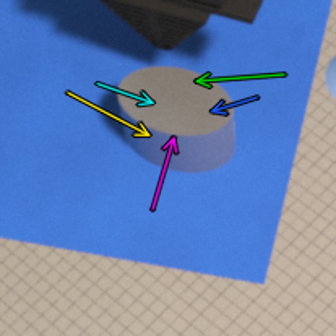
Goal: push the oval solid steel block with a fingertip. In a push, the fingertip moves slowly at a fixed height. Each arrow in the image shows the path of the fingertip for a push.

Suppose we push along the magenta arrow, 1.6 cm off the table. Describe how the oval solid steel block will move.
It slides along with almost no turn.

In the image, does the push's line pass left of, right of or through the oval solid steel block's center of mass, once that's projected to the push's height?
Through it

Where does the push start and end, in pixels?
From [152, 209] to [173, 138]
